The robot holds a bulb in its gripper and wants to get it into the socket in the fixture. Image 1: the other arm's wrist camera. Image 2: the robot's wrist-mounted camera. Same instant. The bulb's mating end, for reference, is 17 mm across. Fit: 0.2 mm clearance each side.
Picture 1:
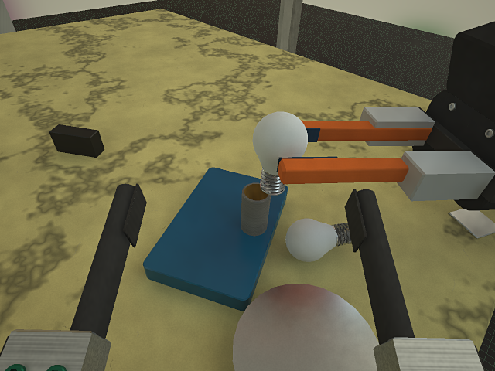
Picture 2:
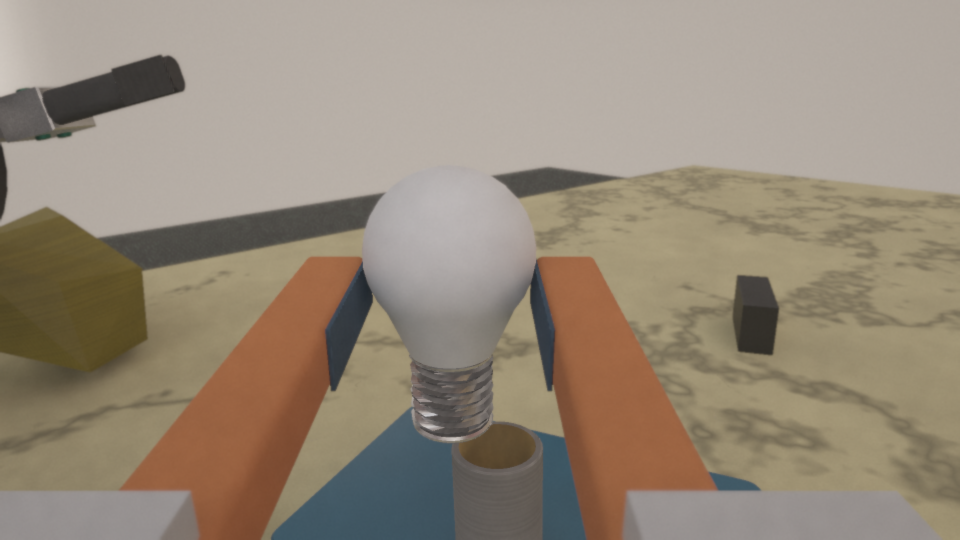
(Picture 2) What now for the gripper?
Swing the bulb's top 2° away from the camera, pivoting on its bottom. Shift the bulb 9.4 mm right and 8.1 mm away from the camera. Then push it straight in.

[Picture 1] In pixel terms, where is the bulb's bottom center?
(272, 187)

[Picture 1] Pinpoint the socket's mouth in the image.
(256, 191)

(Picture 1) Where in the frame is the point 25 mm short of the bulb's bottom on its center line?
(277, 156)

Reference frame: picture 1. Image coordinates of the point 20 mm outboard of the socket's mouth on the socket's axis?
(258, 169)

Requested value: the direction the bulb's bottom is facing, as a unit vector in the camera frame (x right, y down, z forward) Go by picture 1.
[-0.07, 0.77, 0.64]

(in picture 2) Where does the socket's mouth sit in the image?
(497, 445)

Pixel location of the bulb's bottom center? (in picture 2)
(452, 420)

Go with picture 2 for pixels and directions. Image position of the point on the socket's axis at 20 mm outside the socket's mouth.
(495, 365)

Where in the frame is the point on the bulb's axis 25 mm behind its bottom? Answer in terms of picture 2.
(450, 310)

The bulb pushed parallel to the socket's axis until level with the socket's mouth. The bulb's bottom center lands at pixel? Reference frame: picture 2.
(454, 468)

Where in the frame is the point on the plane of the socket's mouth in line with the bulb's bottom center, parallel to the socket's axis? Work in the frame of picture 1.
(270, 200)
